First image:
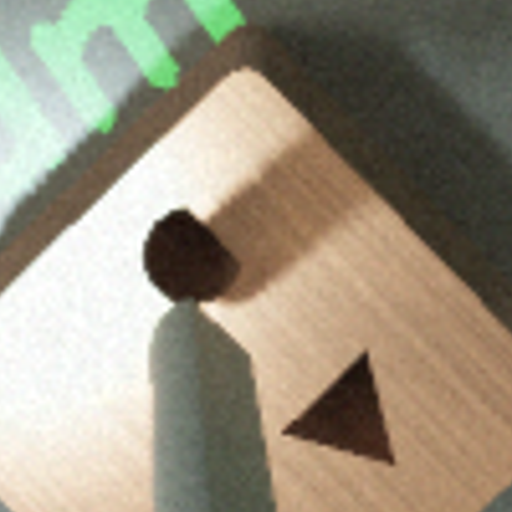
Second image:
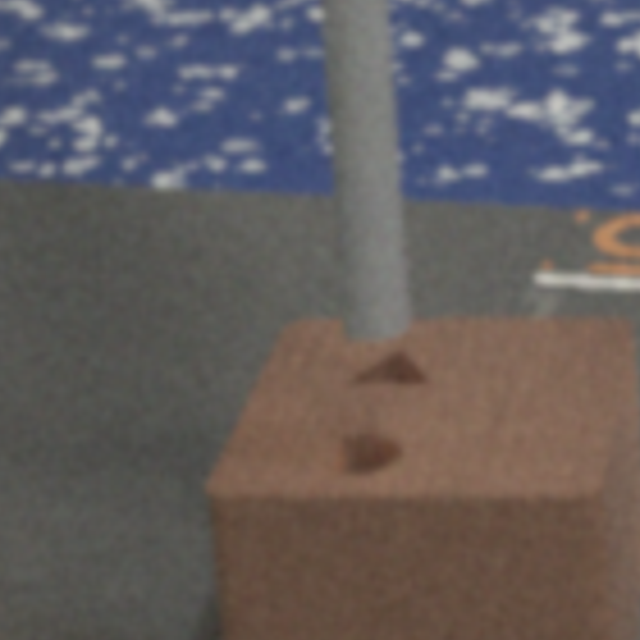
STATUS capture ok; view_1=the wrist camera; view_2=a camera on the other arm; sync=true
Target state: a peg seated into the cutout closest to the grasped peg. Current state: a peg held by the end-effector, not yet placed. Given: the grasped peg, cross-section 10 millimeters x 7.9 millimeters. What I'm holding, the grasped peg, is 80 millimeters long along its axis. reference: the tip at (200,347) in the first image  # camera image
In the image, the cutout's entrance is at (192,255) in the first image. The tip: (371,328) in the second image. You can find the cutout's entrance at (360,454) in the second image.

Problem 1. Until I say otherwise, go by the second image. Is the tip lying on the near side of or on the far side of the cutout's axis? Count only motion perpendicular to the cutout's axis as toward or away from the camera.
Far side
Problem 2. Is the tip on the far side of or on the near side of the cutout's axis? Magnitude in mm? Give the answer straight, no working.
Far side, 4 mm
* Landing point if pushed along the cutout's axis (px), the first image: (206,298)
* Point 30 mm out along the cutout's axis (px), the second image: (340,237)
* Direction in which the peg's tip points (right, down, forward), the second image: [0.07, 0.99, 0.08]
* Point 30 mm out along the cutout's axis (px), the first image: (177,350)
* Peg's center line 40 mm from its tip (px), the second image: (350,26)
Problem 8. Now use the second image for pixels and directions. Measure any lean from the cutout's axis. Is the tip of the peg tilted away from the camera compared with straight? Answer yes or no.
no
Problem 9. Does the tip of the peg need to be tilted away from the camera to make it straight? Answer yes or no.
yes
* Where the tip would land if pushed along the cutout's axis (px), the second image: (381,438)
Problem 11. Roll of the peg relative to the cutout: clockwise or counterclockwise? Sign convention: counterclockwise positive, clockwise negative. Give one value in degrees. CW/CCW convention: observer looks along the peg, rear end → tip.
1
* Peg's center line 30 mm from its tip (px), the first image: (215,499)
